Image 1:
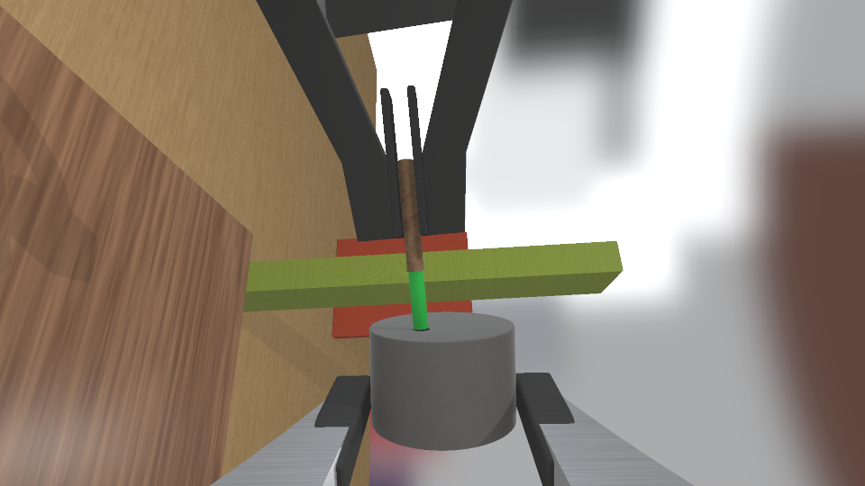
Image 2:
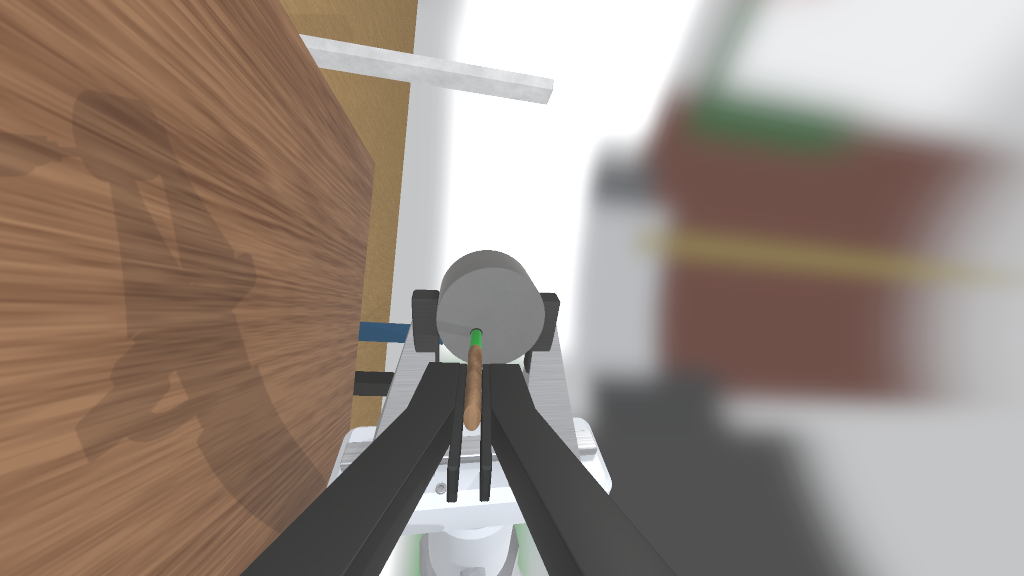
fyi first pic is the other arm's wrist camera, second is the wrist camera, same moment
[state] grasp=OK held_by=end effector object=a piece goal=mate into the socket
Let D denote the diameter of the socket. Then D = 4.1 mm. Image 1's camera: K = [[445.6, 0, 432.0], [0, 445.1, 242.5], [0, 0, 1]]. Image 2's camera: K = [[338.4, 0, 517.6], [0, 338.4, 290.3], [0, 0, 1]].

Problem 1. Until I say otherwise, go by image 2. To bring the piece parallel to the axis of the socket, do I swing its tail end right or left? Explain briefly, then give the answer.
Tip at (476, 334)
30 mm back along its center line: (473, 387)
If it were straight, that would be at (481, 386)
The difference has a component of 7.9 px left
At about 3.83 px/mm, that's 7.9 / 3.83 = 2.1 mm
Its tail end leans asin(2.1 / 30) = 4° that way, so its tip points right
Answer: right
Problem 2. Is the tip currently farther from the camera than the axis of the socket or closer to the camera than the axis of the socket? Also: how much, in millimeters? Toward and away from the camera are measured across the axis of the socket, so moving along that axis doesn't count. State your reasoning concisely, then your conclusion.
Image 2: tip at (476, 334), socket at (476, 333)
Image 1: tip at (421, 328), socket at (421, 329)
Let g be the gap along the axis, d the offset away from image 2's camera, and s the offset to the right in image 2
s ≈ 0.0 mm
In image 2 it looks 0.2 mm out along the axis: 0.46 g + 0.89 d = 0.2
In image 1 it looks 0.3 mm out along the axis: 0.98 g - 0.21 d + 0.02 s = 0.3
Solving: g = 0.3 mm, d = 0.1 mm
Answer: 0.1 mm farther
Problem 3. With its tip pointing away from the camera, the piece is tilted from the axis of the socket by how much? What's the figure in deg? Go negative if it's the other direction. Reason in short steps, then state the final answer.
If it were straight, the piece would be seen about 28° from end-on
It's seen about 28° from end-on
Its tail end leans 28 - 28 = 0°
Answer: 0
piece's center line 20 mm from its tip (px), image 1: (413, 248)
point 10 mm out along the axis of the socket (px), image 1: (420, 289)
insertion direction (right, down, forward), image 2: [-0.16, -0.35, 0.92]
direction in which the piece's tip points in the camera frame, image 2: [-0.09, -0.35, 0.93]
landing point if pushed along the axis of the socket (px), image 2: (476, 333)
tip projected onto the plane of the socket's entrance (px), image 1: (421, 329)
